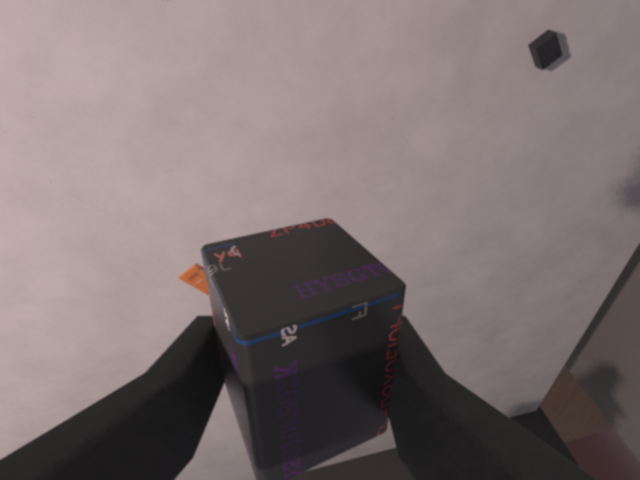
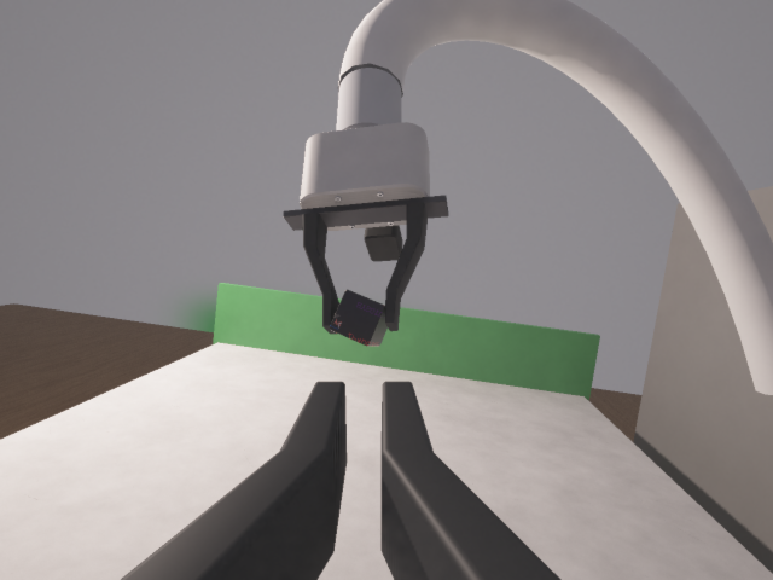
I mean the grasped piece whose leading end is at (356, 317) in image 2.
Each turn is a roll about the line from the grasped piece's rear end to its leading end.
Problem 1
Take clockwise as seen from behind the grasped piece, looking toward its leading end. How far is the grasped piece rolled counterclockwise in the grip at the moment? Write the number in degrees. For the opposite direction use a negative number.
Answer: +25.7

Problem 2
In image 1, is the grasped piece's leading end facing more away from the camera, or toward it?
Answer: Away

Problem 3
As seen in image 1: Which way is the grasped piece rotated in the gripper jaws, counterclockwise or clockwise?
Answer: Counterclockwise
